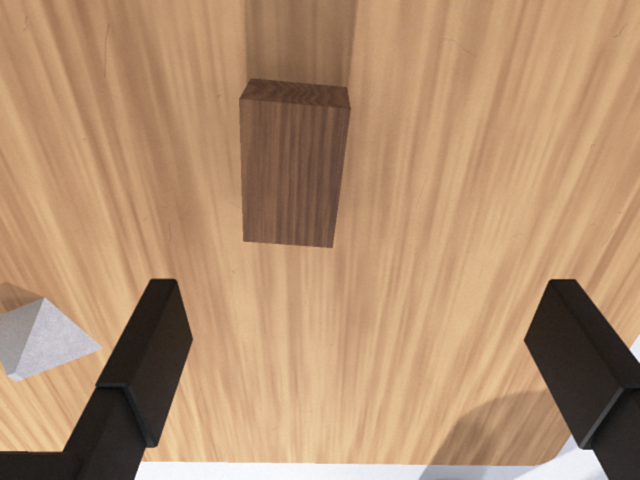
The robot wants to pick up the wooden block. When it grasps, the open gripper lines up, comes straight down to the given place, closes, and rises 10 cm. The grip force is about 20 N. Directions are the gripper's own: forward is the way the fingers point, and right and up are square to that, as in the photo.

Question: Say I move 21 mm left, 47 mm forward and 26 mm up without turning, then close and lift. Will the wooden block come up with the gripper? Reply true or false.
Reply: true
